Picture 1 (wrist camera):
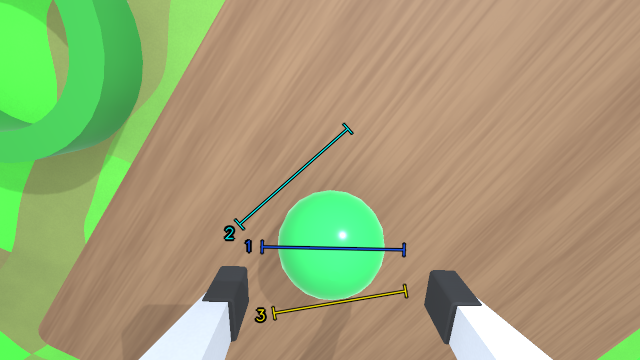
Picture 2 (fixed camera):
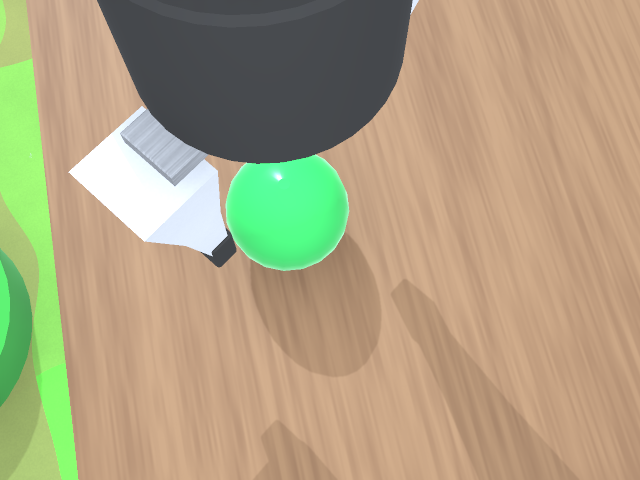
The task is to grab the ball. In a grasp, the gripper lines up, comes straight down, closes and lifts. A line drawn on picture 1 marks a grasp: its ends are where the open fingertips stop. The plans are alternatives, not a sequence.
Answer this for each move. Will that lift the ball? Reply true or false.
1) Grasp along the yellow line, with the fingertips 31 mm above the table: false
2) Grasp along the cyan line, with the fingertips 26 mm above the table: false
